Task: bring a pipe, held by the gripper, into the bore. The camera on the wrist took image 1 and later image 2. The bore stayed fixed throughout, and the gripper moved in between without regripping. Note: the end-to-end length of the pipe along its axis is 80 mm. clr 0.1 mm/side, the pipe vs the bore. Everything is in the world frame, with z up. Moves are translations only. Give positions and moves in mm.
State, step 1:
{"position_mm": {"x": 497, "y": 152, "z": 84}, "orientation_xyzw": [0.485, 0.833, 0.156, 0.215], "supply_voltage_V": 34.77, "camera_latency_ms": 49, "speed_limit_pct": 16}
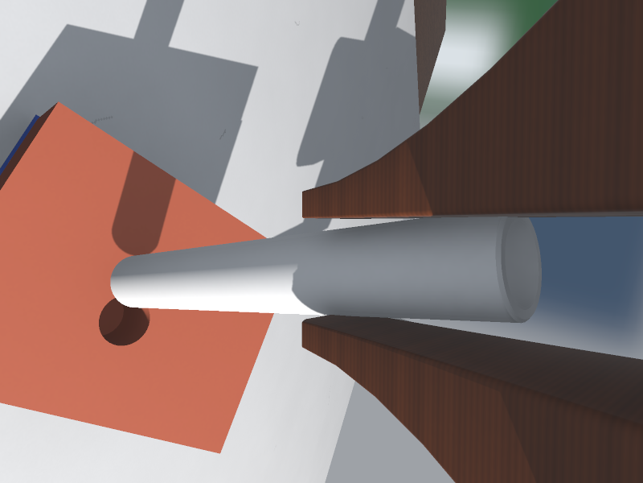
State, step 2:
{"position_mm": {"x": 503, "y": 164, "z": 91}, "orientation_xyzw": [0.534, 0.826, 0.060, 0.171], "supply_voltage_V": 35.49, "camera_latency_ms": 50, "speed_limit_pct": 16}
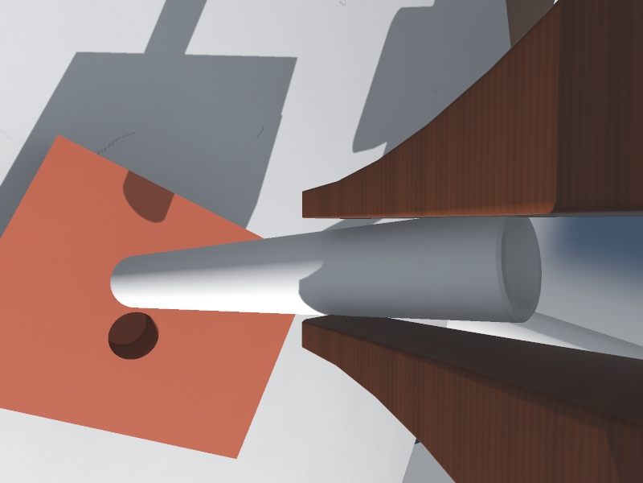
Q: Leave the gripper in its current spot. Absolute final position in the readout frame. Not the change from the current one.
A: {"x": 503, "y": 164, "z": 91}
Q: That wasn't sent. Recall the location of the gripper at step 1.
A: {"x": 497, "y": 152, "z": 84}
